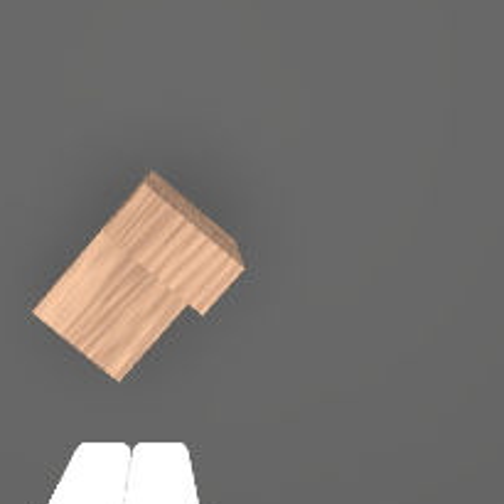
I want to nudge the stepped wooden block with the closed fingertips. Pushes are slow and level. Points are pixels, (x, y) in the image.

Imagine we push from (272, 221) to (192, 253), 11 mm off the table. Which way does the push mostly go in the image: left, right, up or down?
left

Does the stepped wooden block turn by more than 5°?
Yes
